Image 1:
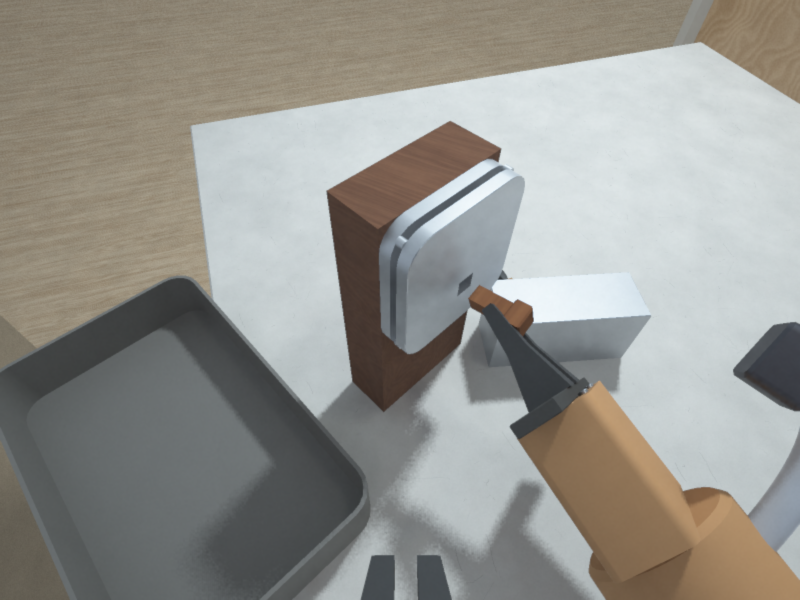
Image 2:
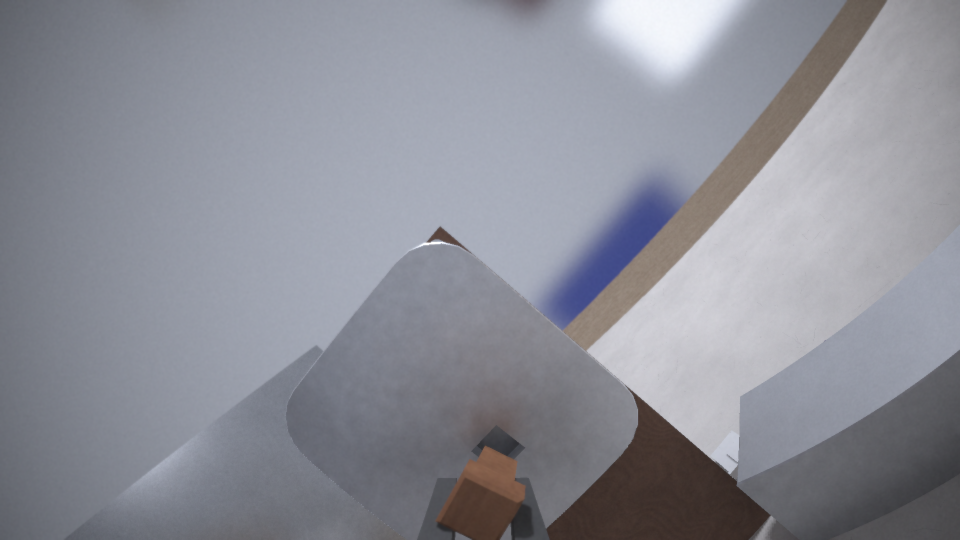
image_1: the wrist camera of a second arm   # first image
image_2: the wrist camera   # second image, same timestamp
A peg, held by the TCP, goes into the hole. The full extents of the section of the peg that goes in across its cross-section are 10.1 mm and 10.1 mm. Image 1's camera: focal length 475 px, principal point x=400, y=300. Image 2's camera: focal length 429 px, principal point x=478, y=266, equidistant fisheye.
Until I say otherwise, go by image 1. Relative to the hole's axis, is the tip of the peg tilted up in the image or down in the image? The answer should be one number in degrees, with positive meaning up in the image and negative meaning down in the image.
-7
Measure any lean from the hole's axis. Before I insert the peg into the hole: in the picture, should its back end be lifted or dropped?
Dropped
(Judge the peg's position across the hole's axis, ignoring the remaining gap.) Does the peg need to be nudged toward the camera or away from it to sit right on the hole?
Away from it
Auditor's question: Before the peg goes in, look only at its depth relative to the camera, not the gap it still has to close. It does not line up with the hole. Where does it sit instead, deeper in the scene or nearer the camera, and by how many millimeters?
Nearer the camera, 1 mm
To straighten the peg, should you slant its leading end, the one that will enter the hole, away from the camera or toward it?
toward
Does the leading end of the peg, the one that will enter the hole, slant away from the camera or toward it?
away
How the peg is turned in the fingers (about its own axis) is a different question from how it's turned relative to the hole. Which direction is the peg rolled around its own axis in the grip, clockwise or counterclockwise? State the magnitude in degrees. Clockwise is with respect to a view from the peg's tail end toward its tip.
27 degrees clockwise
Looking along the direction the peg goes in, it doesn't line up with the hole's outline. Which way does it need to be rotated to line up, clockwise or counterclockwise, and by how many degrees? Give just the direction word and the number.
clockwise 15
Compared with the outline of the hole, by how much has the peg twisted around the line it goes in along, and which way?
Anticlockwise, 15°.
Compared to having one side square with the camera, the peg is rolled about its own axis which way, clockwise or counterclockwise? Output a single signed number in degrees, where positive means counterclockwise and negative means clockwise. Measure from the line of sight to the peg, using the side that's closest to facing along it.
-24
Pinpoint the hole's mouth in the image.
x=465, y=284
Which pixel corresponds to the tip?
x=474, y=296
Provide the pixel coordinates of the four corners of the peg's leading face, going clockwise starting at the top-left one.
x=479, y=284, x=481, y=294, x=470, y=308, x=468, y=298
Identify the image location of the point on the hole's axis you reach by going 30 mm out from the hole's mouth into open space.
x=508, y=316
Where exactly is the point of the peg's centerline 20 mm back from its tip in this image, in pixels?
x=506, y=313
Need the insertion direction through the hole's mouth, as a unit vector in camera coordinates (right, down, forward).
[-0.70, -0.57, 0.43]
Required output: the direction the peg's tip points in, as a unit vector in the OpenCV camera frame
[-0.73, -0.44, 0.53]
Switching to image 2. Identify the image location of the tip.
x=493, y=468
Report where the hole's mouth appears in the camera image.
x=498, y=449
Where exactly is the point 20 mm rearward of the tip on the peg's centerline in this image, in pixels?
x=485, y=492
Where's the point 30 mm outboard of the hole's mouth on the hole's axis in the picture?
x=497, y=497
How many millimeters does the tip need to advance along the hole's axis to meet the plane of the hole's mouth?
9 mm
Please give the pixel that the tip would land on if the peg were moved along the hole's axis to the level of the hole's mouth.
x=493, y=455
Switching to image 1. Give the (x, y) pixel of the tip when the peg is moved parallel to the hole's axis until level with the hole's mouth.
x=462, y=287
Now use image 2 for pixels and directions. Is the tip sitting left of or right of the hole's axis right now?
Left
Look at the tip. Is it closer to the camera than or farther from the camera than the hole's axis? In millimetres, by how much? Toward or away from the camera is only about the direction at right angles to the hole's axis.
2 mm farther
